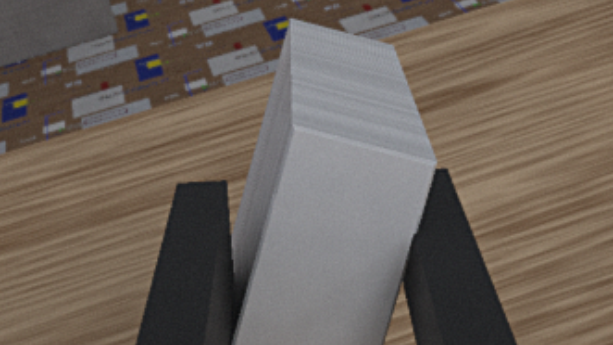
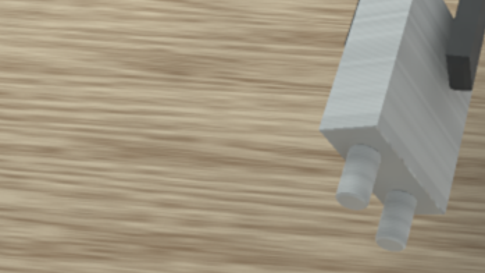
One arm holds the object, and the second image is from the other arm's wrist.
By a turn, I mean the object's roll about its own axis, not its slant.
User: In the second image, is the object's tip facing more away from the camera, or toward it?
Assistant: Toward

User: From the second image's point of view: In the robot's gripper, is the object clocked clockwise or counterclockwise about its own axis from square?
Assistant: Counterclockwise
